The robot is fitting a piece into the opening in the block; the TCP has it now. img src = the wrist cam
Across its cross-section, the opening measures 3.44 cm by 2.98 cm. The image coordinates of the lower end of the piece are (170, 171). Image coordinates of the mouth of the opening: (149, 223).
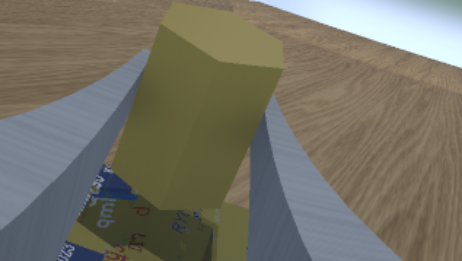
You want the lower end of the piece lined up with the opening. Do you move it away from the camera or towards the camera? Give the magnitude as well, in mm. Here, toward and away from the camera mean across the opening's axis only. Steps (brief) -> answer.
Bottom at (170, 171), opening at (149, 223)
Gap along the axis ≈ 10.8 mm
Pushed straight in, it lands at (157, 210)
Its miss has a component of 14.9 px away from the camera
Scale that way ≈ 1.94 px/mm
Offset = 14.9 / 1.94 = 7.7 mm
Final answer: Towards, 7.7 mm
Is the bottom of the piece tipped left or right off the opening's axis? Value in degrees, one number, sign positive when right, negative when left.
-3
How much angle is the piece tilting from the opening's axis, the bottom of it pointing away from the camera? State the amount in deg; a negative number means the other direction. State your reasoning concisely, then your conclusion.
If it were straight, the piece would be seen about 67° from end-on
It's seen about 55° from end-on
Its top leans 67 - 55 = 12° towards the camera, so its bottom points away from the camera
Final answer: 12
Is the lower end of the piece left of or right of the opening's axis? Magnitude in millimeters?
Right, 0.9 mm
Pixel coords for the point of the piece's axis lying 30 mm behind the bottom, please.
(213, 64)
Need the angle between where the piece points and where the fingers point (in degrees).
82°
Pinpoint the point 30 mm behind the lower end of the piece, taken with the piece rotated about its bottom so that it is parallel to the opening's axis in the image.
(208, 53)
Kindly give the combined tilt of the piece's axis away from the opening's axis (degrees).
13°
